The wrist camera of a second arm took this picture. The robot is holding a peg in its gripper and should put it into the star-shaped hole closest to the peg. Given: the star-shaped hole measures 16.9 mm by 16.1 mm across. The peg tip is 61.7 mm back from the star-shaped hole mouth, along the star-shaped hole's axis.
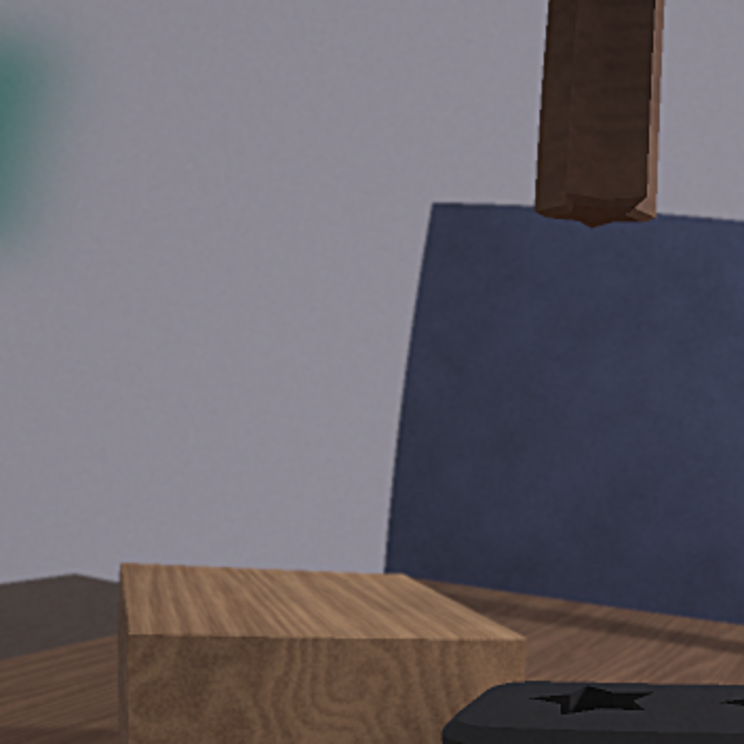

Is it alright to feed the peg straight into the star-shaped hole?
Yes. It's lined up and straight, so guide it straight in.
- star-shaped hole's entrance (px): (595, 699)
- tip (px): (598, 216)
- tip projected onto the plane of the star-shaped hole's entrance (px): (595, 699)
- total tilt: 0°
